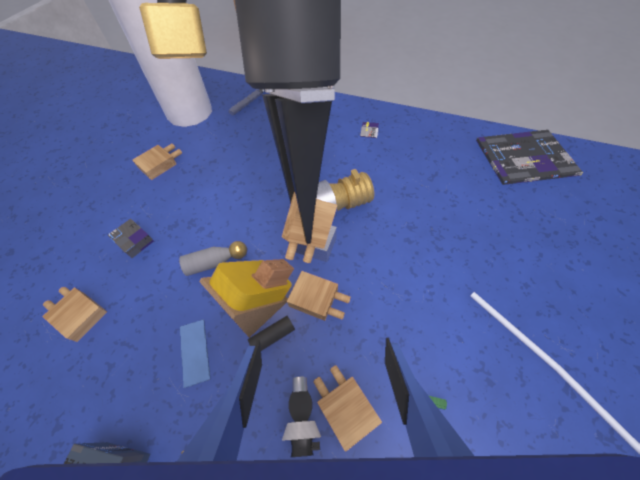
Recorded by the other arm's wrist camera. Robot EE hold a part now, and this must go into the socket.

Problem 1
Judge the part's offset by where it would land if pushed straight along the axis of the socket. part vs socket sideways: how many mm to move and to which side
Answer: 12 mm, left

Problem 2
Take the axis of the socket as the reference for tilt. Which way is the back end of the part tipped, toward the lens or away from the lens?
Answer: Away from the lens

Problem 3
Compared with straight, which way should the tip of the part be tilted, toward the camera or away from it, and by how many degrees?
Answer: Away from the camera, 9°

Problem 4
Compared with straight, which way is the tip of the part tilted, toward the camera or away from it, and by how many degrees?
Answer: Toward the camera, 9°

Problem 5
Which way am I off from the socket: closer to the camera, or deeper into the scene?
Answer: Closer to the camera.

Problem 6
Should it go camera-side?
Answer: No.

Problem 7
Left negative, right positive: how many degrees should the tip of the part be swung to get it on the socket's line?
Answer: -15°
